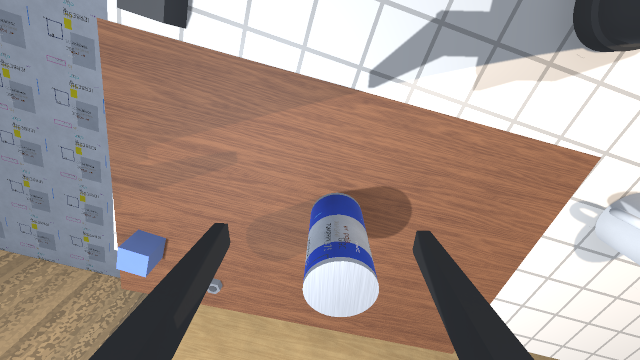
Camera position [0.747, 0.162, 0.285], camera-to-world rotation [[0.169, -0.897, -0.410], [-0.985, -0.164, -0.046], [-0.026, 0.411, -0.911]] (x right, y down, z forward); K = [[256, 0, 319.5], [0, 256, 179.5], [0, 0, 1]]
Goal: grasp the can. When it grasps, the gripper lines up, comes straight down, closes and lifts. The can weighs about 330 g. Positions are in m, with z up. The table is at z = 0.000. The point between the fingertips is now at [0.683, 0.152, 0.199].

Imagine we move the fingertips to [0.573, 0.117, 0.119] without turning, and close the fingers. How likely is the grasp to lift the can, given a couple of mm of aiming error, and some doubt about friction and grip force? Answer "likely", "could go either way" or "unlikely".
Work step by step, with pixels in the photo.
Open fingertips: [298, 286] and [384, 289]
Their height above the table: 0.119 m
Way in: clear.
The fingers overlap it by 0.003 m from their tips.
Width at the pads: 0.065 m
Once gripped, the pads press on it head-on.
Weight: about 330 g
Center of mass: [337, 245], 0.000 m horizontally from the middle of where it's gripped
The pads can hold that.
Answer: likely

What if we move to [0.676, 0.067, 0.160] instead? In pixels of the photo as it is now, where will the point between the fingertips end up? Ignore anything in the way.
[466, 228]

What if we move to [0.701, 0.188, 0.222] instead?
[210, 217]

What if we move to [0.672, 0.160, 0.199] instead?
[298, 254]

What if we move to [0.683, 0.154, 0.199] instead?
[317, 235]

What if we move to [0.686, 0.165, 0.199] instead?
[291, 225]

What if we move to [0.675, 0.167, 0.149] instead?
[296, 193]

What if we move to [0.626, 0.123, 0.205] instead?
[359, 349]

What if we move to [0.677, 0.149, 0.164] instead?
[326, 207]
